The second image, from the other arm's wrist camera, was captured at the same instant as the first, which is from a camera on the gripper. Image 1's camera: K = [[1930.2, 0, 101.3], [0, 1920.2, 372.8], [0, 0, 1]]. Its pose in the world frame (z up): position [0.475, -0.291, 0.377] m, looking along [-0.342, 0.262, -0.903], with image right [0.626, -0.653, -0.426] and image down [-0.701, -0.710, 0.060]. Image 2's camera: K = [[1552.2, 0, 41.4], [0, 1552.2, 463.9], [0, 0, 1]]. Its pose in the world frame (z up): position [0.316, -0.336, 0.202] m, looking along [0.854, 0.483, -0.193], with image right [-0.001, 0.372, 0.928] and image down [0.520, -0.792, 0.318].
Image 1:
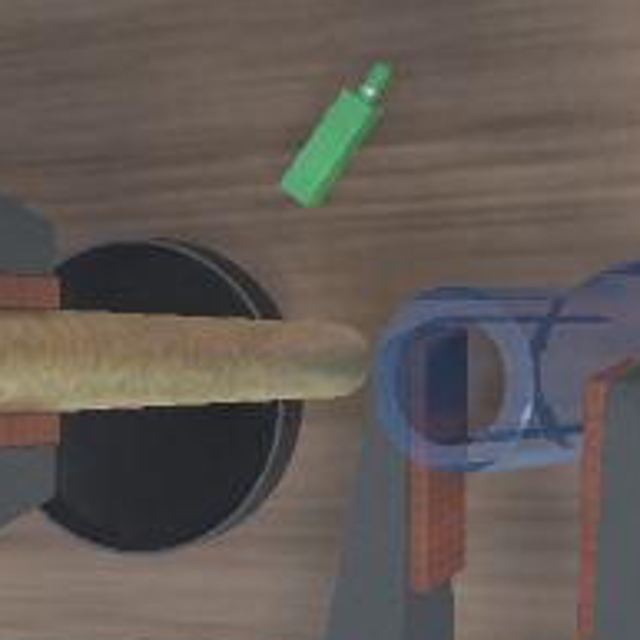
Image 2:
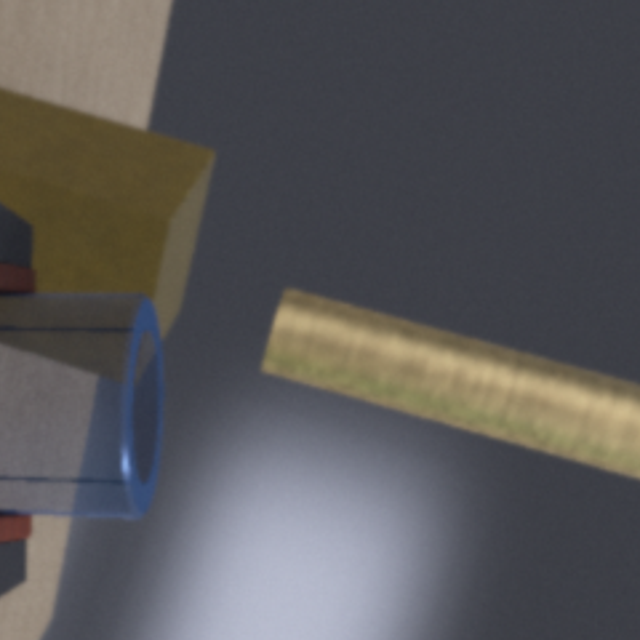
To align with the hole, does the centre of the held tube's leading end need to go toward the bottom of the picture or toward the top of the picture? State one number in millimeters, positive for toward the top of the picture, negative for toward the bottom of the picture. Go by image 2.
-6.8
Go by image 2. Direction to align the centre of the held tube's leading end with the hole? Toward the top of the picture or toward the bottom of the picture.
Down
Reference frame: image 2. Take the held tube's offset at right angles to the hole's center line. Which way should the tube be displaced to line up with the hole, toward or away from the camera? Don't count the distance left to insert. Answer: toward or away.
toward
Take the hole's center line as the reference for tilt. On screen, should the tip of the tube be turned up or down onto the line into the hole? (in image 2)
down
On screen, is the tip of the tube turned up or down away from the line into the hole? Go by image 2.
up
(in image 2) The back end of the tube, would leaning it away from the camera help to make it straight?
No
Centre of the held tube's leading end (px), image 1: [335, 360]
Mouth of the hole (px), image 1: [448, 380]
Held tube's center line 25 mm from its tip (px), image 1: [240, 360]
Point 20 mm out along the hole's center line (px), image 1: [335, 386]
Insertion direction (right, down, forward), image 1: [0.67, -0.03, 0.74]
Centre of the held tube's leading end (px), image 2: [273, 329]
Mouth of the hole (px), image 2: [146, 406]
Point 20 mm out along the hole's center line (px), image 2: [382, 411]
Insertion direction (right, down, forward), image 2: [-0.97, -0.03, 0.23]
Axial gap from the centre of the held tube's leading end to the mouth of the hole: 10.7 mm
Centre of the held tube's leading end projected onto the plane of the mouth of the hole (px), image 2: [150, 328]
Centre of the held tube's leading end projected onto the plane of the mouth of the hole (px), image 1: [394, 357]
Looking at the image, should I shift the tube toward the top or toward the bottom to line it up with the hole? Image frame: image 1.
Shift it toward the bottom of the image.
